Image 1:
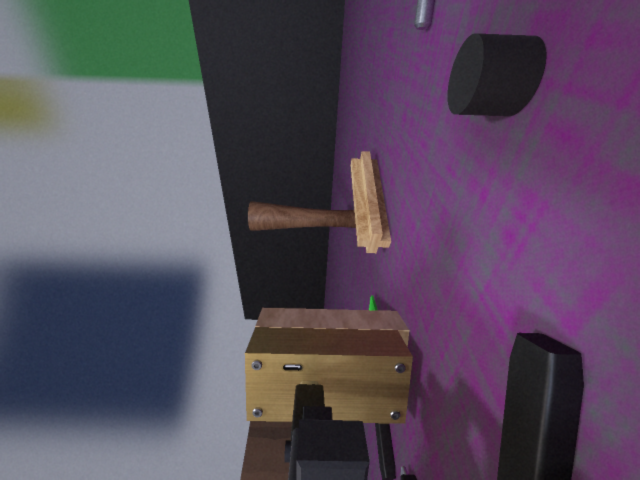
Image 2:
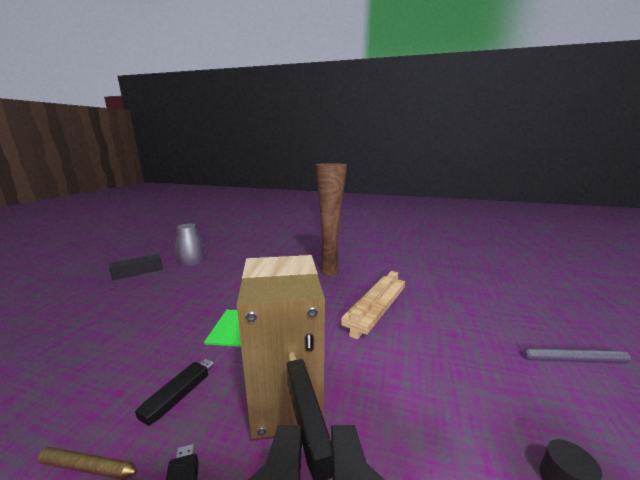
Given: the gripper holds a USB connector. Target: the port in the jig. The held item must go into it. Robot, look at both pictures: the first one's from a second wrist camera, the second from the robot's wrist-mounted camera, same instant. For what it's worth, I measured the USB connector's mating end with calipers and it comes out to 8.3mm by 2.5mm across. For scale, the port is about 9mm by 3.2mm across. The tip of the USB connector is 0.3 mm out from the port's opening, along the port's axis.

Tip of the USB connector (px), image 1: (309, 383)
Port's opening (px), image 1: (292, 367)
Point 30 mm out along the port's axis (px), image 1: (286, 418)
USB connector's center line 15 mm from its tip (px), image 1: (309, 402)
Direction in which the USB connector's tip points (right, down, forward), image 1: [-0.02, -0.08, 1.00]
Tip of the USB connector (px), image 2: (291, 359)
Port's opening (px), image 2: (309, 343)
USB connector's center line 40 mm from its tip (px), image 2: (316, 443)
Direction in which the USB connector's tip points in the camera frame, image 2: [-0.27, -0.35, 0.90]
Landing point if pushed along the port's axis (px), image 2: (291, 359)
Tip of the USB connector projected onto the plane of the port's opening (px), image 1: (309, 382)
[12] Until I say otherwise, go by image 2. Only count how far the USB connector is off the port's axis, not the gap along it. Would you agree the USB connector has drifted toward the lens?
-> No
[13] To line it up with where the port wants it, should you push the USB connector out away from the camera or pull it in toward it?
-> Pull in
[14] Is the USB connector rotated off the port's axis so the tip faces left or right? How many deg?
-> Left, 8°
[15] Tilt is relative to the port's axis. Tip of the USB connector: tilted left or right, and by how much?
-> Left by 8°
